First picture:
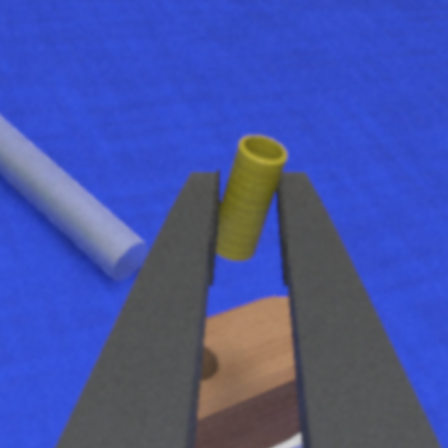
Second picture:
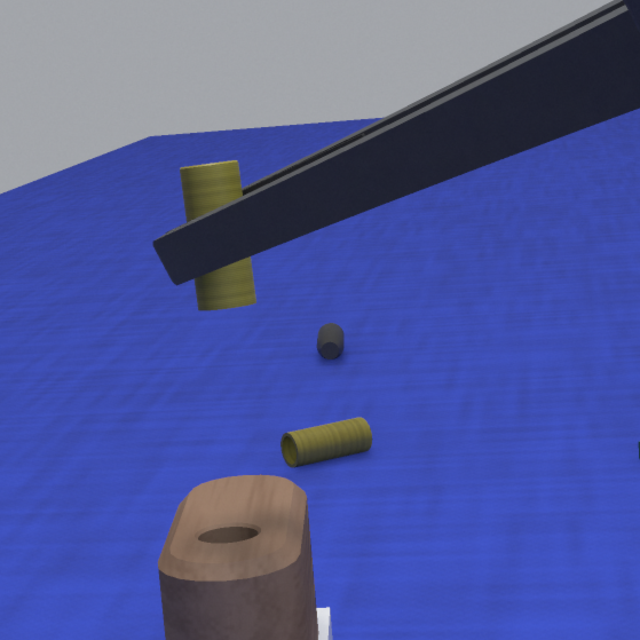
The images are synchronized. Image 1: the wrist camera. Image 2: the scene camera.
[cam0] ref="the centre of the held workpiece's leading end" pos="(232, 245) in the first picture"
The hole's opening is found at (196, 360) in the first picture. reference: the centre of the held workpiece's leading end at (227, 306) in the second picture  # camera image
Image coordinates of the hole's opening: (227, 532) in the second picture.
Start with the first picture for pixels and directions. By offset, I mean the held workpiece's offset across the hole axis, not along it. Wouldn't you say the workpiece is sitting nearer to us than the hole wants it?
Yes
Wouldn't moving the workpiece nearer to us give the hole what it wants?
No
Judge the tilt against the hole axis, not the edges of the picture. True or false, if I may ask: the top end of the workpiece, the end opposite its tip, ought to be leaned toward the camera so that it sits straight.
True
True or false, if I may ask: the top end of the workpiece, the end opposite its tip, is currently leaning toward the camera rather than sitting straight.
False
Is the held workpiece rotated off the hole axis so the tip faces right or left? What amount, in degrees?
Left, 1.5 deg
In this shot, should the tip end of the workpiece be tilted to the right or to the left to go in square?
It should be tilted to the right.
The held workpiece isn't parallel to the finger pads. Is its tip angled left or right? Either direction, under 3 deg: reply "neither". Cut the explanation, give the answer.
Left
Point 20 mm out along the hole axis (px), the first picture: (217, 287)
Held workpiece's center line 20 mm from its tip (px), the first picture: (262, 151)
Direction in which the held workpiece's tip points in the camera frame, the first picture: [-0.26, 0.87, 0.41]
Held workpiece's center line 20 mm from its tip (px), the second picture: (209, 167)
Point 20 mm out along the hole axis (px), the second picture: (215, 401)
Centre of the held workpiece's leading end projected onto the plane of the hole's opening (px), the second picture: (248, 536)
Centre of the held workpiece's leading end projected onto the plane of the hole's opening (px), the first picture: (194, 376)
